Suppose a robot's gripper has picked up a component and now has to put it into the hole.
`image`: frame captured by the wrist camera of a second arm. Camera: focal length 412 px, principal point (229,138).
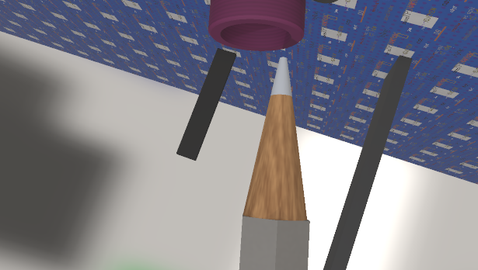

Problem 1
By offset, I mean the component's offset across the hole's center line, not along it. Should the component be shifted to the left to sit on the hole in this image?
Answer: Yes

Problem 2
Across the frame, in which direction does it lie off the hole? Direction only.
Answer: right

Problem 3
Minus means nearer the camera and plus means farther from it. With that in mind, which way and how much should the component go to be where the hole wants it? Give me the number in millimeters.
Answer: +2.1 mm

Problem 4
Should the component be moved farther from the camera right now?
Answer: Yes
